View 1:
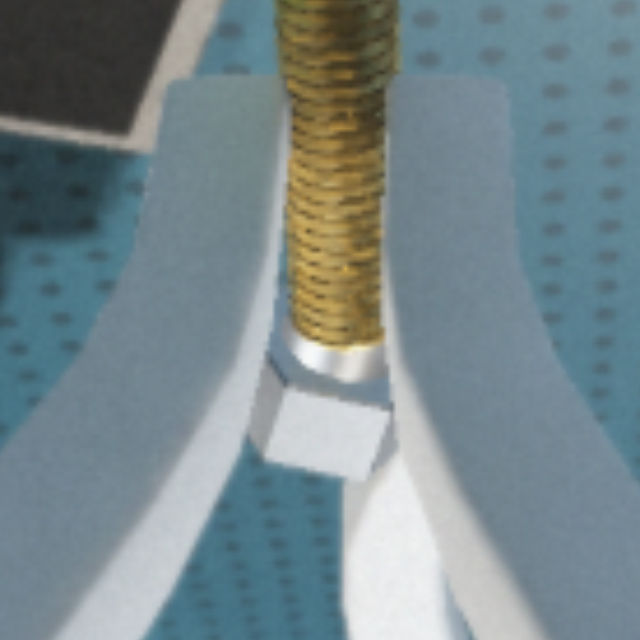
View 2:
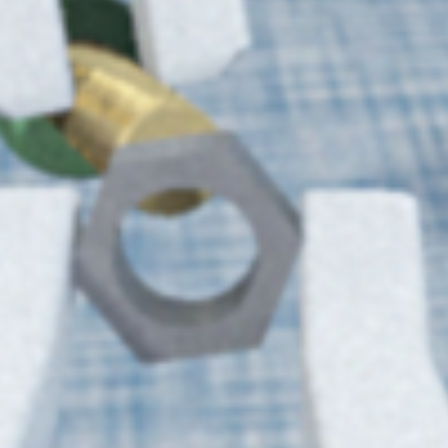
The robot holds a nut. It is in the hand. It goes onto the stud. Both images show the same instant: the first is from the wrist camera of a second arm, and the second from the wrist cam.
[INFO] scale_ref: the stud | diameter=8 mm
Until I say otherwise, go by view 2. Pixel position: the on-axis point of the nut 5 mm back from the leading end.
x=186, y=251
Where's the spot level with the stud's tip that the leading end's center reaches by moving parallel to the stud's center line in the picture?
x=172, y=215
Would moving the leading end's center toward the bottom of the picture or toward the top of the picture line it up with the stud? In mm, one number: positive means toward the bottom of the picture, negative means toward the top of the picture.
-3.7
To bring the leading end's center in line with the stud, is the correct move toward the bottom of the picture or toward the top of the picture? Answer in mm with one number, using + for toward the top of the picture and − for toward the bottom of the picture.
3.7
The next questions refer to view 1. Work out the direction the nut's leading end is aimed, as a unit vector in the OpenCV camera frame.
[0.28, -0.81, -0.52]
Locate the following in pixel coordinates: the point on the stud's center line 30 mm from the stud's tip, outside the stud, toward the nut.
x=357, y=620
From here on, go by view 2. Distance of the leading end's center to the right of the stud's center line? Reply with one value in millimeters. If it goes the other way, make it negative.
-0.1
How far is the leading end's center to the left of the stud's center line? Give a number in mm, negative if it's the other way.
0.1
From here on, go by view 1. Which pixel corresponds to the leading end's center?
x=342, y=339
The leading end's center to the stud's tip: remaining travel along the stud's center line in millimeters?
5.1 mm
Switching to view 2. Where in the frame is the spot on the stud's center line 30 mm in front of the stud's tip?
x=305, y=272
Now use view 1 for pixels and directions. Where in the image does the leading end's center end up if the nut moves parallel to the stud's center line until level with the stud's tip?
x=340, y=283
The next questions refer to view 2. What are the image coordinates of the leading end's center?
x=190, y=232
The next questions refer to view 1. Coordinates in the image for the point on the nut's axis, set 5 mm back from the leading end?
x=324, y=392
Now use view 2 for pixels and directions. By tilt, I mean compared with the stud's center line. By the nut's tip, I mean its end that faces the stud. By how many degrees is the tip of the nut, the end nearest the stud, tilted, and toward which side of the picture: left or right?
16.7° to the right
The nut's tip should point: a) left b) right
a
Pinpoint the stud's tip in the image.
x=172, y=162
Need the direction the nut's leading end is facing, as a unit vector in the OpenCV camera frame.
[0.01, -0.23, 0.97]
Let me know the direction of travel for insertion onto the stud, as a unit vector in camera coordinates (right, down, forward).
[-0.28, -0.22, 0.93]
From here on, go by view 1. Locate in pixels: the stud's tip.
x=347, y=317
